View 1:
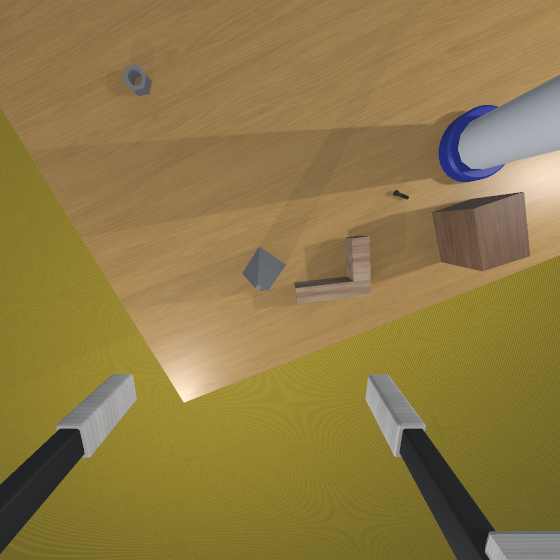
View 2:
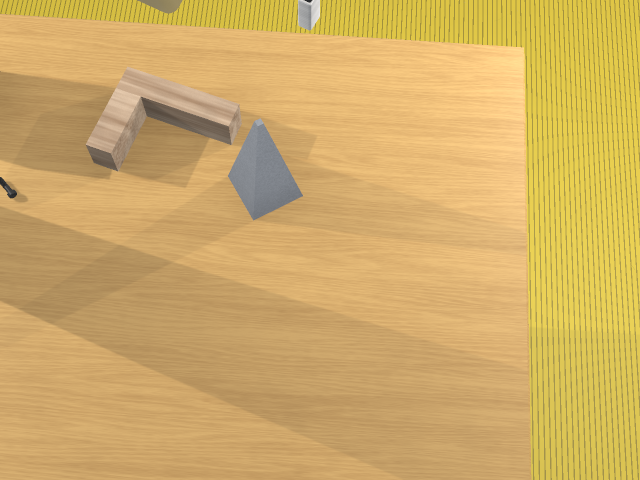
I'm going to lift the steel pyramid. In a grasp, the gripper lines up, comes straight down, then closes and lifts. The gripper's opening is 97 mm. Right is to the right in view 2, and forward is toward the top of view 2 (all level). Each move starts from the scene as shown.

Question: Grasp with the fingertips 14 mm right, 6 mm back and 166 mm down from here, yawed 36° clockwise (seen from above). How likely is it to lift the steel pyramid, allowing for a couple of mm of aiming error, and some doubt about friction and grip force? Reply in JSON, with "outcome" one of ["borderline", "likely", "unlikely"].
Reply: {"outcome": "borderline"}

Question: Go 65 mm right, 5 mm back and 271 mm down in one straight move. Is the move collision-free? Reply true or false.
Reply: false

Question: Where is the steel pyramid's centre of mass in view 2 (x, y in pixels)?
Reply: (263, 169)

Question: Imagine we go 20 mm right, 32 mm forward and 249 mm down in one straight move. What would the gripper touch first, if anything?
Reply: The L-shaped part
